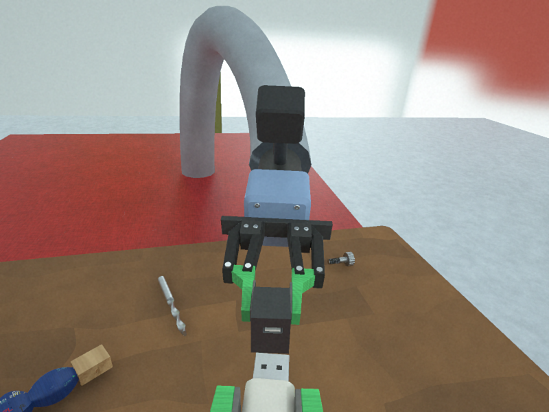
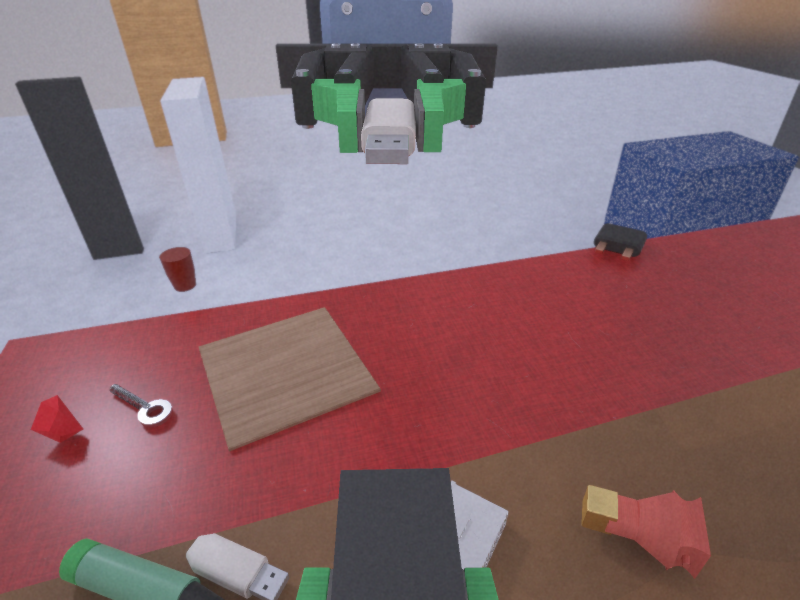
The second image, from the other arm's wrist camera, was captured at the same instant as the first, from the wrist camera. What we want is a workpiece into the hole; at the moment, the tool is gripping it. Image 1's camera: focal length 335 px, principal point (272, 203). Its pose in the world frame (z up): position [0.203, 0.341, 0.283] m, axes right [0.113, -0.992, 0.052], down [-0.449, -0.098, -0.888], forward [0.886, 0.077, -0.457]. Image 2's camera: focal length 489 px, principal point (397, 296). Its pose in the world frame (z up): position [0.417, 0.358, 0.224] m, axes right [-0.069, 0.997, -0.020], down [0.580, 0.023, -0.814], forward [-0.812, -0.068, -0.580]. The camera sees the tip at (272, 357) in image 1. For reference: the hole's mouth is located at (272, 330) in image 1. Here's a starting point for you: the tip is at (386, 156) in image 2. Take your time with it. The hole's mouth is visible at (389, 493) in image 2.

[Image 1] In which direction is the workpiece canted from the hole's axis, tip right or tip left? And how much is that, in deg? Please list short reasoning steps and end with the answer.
Tip at (272, 357)
10 mm back along its center line: (270, 382)
If it were straight, that would be at (271, 382)
The difference has a component of 1.4 px left
At about 2.97 px/mm, that's 1.4 / 2.97 = 0.5 mm
Its tail end leans asin(0.5 / 10) = 3° that way, so its tip points right
=> Right, 3°
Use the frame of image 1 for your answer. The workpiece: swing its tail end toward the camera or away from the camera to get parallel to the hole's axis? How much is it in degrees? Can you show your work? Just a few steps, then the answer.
If it were straight, the workpiece would be seen about 51° from end-on
It's seen about 51° from end-on
Its tail end leans 51 - 51 = 0°
=> 0°
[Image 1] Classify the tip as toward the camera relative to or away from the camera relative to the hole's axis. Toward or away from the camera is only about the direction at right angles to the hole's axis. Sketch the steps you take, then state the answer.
Image 1: tip at (272, 357), hole at (272, 330)
Image 2: tip at (386, 156), hole at (389, 493)
Let g be the gap along the axis, d the offset away from image 1's camera, and s the offset to the right in image 1
s ≈ 0.1 mm
In image 1 it looks 9.2 mm out along the axis: 0.73 g + 0.69 d = 9.2
In image 2 it looks 86.3 mm out along the axis: 0.85 g - 0.52 d + 0.01 s = 86.3
Solving: g = 66.6 mm, d = -57.1 mm
=> Toward
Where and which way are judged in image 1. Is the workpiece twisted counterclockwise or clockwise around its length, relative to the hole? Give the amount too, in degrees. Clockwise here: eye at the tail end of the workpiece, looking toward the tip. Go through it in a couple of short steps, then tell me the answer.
Across its tip, its midline runs from (256, 356) to (288, 358)
Matched to the hole, that would run from (256, 356) to (288, 358)
So it's rolled about 0°
=> 0°
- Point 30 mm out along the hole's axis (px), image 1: (271, 374)
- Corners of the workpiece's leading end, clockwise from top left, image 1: (256, 352), (289, 354), (288, 363), (255, 360)
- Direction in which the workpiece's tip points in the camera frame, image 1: [0.06, -0.44, 0.90]
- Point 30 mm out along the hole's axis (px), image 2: (387, 396)
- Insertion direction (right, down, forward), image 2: [0.03, 0.60, -0.80]
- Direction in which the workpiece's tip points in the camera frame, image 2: [-0.02, 0.59, -0.80]
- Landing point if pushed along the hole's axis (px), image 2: (390, 301)
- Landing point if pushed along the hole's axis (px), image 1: (274, 253)
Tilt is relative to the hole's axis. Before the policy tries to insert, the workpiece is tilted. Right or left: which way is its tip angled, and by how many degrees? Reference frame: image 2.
Left, 3 degrees
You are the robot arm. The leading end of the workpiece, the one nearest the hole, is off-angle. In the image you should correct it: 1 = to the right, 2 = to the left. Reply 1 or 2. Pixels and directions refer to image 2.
1
